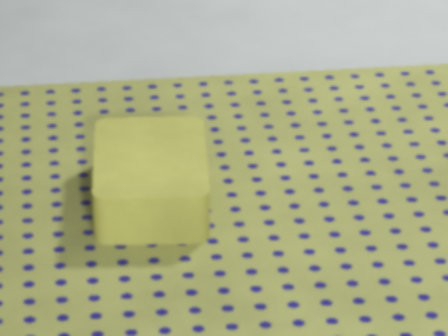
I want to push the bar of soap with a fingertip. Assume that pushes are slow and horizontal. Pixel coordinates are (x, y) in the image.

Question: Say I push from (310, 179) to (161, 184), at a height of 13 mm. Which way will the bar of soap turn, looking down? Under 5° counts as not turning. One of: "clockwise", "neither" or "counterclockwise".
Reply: clockwise
